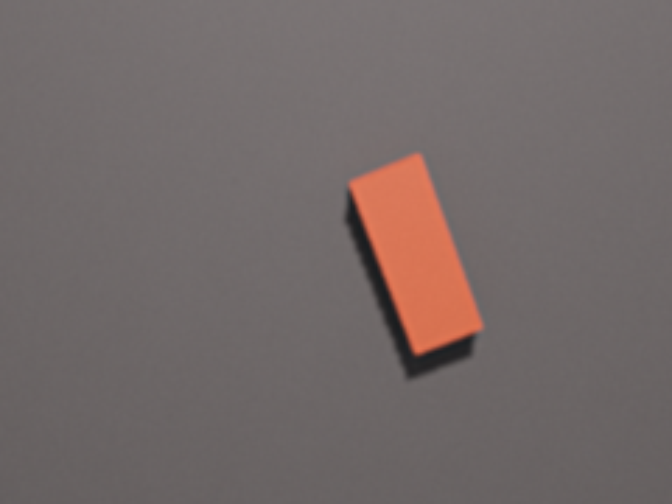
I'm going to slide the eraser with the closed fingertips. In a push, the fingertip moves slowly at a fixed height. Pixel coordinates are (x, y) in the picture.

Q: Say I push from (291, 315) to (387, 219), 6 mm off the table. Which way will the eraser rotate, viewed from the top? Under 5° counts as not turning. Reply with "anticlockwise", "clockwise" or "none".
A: clockwise
